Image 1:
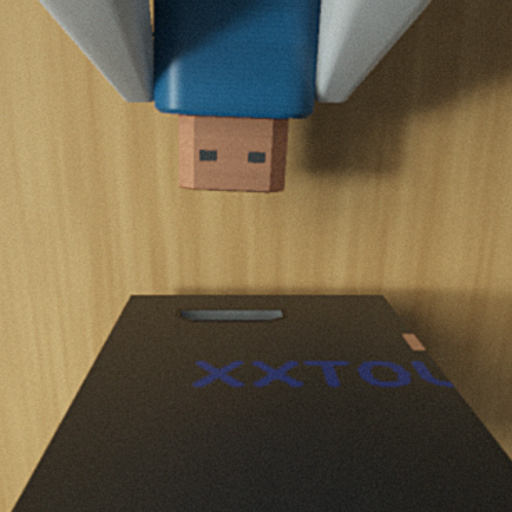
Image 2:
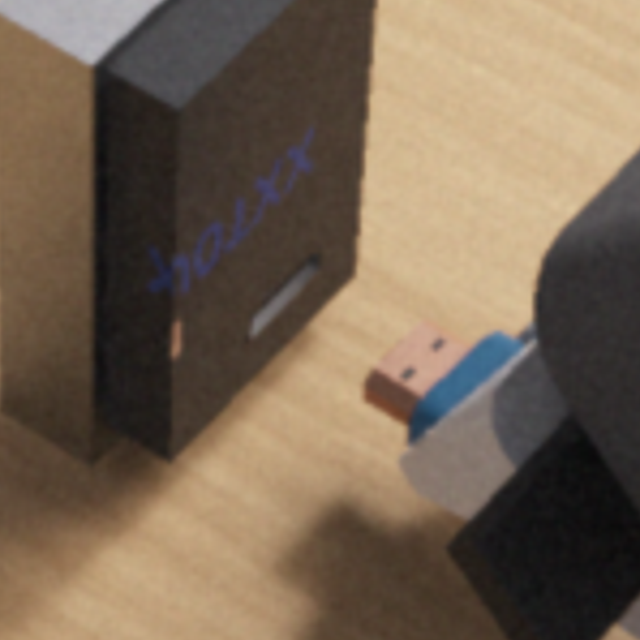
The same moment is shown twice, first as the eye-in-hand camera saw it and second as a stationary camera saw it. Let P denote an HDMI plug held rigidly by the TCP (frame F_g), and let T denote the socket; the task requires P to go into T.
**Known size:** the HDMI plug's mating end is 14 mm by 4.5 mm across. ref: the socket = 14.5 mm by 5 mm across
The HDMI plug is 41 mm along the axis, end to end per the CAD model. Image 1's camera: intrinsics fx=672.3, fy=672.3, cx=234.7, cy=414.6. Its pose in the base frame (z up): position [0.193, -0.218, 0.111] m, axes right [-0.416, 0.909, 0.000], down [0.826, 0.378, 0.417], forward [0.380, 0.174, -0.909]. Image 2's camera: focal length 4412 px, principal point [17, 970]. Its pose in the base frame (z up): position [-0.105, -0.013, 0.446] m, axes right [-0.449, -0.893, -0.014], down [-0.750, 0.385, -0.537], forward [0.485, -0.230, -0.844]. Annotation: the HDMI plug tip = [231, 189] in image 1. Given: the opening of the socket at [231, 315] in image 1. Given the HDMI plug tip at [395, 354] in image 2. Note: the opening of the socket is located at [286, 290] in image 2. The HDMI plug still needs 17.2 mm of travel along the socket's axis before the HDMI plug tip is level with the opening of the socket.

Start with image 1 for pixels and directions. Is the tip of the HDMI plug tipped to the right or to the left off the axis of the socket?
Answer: Left
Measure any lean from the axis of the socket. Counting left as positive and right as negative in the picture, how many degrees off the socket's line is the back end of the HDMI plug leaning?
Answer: -2°
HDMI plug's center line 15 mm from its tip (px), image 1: [235, 61]
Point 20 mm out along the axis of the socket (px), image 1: [230, 167]
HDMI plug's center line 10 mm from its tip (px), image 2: [458, 393]
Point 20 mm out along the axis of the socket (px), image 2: [413, 364]
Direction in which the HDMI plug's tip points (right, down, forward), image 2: [-0.76, -0.53, 0.38]
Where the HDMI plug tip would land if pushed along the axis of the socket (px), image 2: [286, 290]
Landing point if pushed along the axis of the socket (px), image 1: [231, 315]
